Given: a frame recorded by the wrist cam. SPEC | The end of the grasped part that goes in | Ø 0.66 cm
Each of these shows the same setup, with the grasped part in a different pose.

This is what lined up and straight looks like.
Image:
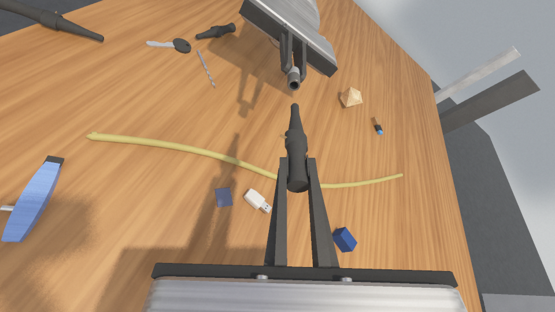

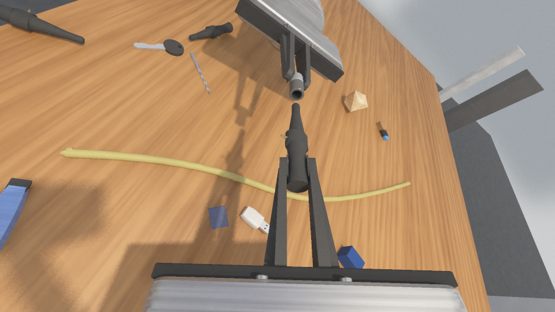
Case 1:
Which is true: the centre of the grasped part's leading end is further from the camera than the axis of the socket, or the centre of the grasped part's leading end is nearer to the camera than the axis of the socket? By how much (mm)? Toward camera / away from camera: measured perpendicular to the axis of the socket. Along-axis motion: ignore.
further, 8.4 mm
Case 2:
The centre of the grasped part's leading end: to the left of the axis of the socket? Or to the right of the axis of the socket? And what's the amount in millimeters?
left, 1.3 mm
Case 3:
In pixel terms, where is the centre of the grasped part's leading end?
(295, 105)
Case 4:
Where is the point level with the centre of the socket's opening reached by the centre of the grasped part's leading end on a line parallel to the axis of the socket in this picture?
(295, 103)
